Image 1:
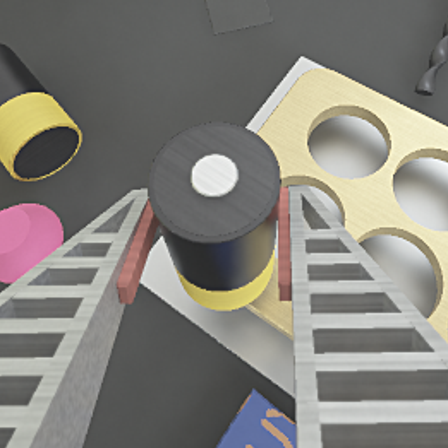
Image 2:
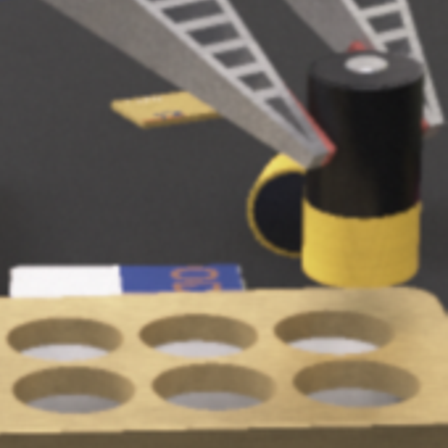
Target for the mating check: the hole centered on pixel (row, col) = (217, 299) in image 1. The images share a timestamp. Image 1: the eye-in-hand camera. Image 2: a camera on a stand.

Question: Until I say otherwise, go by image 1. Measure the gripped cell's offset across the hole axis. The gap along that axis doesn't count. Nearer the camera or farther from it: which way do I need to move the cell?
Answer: Farther from it.
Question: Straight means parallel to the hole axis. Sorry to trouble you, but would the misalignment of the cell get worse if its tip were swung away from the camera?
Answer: No
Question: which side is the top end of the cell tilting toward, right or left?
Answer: right
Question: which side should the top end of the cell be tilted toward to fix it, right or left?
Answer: left
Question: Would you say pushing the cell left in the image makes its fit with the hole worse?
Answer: Yes
